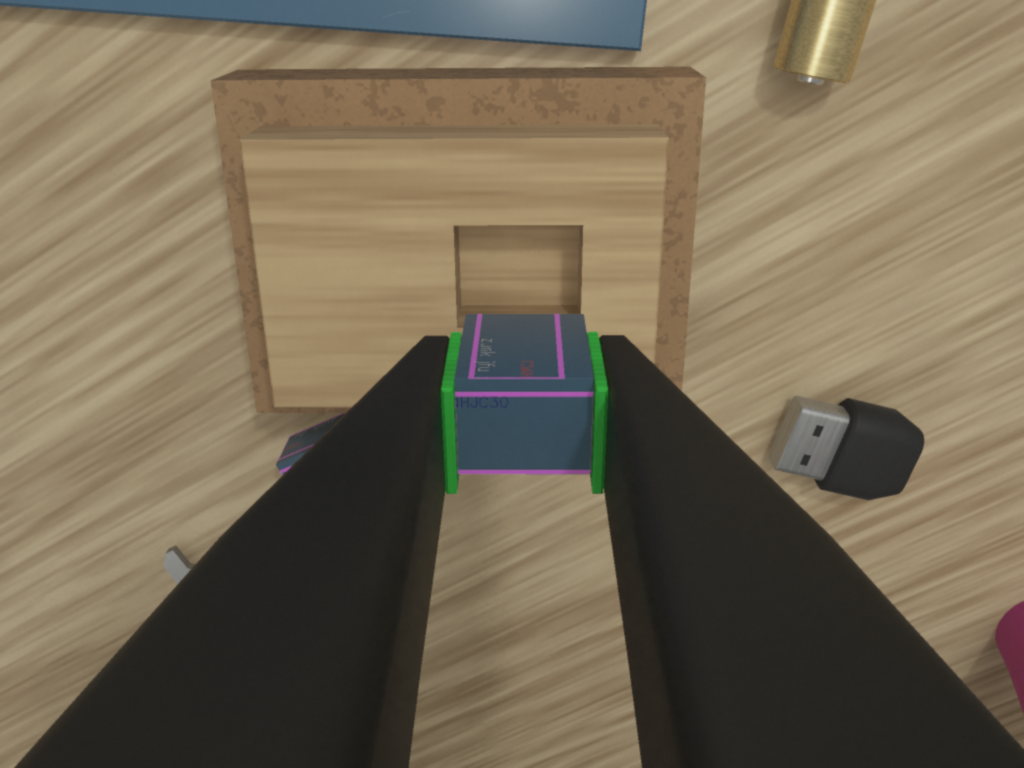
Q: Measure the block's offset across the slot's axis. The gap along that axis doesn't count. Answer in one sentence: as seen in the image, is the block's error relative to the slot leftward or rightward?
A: Its error is rightward.
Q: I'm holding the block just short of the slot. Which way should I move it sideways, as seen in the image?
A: Left.
